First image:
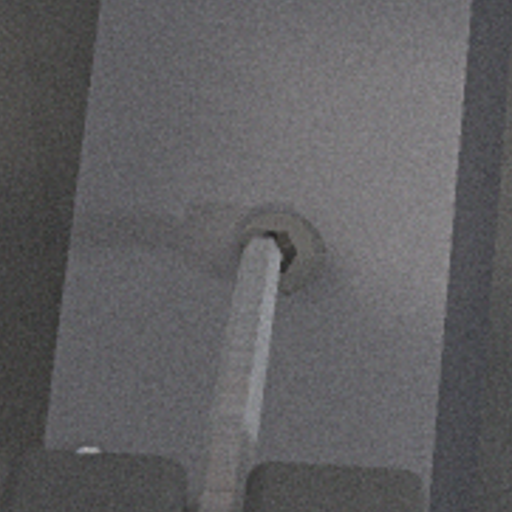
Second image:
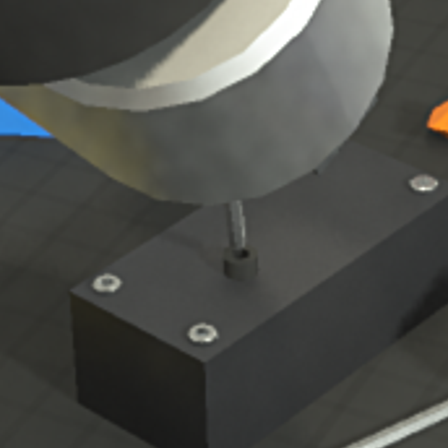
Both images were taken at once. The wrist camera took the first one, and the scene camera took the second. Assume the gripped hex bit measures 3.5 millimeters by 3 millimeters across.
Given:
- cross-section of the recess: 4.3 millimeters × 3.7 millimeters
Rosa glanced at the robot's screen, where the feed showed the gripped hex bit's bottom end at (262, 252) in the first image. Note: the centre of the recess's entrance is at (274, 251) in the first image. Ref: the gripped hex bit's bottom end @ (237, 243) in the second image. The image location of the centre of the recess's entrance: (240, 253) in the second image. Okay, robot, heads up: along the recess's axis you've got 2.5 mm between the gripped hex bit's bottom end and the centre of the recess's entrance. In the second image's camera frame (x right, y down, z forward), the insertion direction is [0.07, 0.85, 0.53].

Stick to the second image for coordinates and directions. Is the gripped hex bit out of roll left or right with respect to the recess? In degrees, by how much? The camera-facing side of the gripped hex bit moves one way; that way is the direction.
0 degrees
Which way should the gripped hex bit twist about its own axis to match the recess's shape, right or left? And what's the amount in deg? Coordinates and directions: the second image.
0 degrees
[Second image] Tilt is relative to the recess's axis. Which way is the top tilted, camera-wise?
Toward the camera.
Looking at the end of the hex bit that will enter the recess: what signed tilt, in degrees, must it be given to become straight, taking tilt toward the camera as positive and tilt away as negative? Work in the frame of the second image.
25°
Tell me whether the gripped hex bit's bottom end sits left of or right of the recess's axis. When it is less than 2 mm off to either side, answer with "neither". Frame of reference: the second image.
neither
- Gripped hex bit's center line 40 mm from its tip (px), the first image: (225, 468)
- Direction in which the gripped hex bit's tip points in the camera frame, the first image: [0.01, -0.18, 0.98]
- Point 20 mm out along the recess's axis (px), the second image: (238, 171)
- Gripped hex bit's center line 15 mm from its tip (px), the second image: (232, 205)
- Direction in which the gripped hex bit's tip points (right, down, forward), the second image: [0.13, 0.54, 0.83]
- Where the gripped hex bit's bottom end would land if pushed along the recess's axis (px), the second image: (237, 253)
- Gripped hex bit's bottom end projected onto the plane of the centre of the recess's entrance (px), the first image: (270, 253)
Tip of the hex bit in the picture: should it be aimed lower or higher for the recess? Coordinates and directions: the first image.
lower
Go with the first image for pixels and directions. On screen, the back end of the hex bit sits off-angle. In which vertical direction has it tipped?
Down
